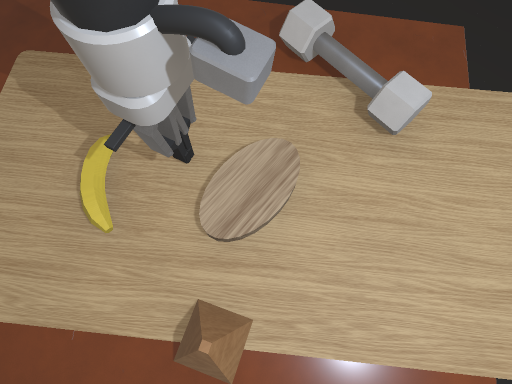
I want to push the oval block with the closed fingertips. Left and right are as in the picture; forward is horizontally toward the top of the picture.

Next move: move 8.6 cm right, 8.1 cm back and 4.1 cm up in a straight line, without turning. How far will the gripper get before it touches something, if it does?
All the way
